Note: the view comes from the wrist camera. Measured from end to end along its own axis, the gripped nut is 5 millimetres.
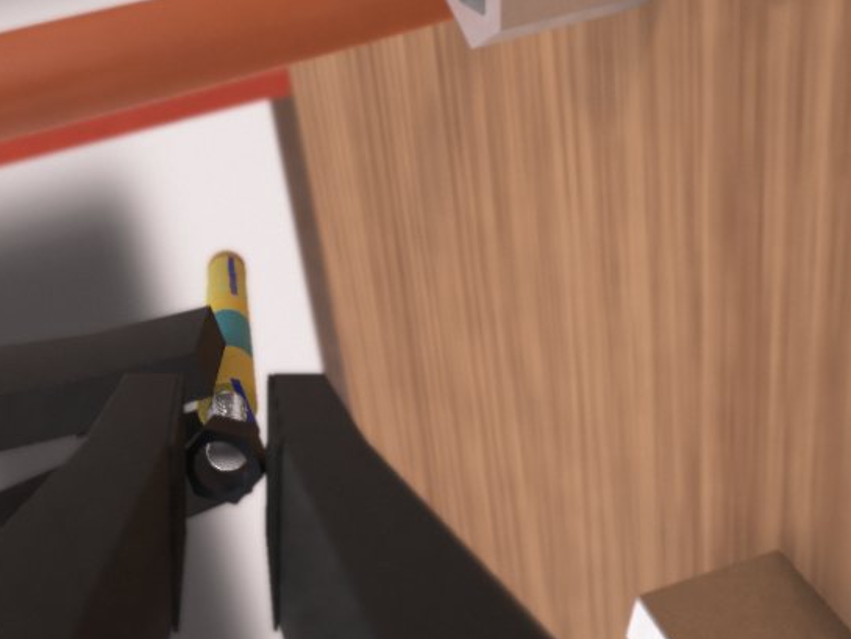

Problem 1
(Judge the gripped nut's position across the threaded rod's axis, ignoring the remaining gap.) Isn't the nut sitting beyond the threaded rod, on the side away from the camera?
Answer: No

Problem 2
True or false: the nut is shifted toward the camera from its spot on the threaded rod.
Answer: True

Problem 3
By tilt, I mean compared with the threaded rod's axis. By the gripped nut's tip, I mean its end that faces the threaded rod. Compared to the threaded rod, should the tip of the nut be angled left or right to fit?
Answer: Left.

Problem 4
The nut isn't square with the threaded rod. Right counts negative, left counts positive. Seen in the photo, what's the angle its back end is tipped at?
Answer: 13°
